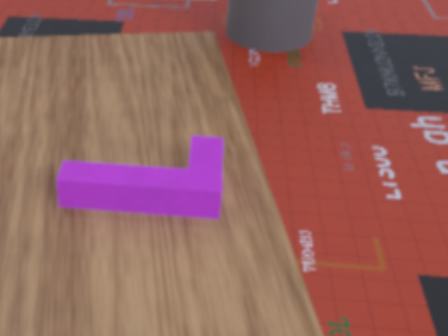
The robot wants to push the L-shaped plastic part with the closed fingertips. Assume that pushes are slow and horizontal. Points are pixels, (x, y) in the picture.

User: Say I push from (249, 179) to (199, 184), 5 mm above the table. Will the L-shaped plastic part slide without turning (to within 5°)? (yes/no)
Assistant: yes

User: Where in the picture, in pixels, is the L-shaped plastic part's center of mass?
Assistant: (158, 182)

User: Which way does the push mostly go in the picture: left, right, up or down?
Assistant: left
